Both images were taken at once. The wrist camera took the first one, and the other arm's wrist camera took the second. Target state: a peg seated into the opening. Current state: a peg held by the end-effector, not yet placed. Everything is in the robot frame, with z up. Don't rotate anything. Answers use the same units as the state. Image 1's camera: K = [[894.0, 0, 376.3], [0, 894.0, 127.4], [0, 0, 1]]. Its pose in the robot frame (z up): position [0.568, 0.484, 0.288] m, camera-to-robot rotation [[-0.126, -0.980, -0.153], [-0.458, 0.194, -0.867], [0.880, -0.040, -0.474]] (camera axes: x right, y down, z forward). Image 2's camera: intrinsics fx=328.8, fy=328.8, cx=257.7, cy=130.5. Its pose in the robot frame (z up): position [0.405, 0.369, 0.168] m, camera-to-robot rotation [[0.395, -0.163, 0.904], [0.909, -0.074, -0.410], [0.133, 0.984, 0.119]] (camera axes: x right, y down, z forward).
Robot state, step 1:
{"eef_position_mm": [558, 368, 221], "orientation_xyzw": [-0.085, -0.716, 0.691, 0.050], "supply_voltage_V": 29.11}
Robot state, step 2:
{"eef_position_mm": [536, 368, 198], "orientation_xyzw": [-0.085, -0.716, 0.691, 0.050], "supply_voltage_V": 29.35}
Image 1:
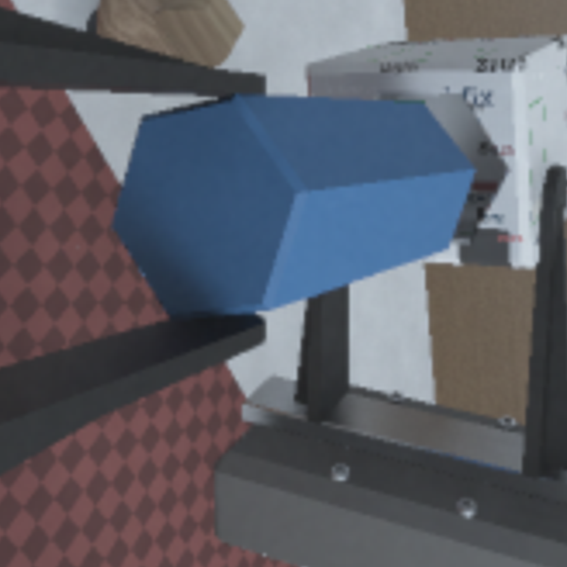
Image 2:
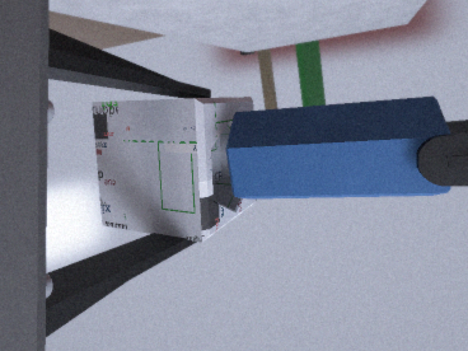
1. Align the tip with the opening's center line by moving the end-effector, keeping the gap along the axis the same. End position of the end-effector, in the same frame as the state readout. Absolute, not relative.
[538, 368, 203]

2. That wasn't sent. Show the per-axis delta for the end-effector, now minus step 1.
[-22, 0, -23]
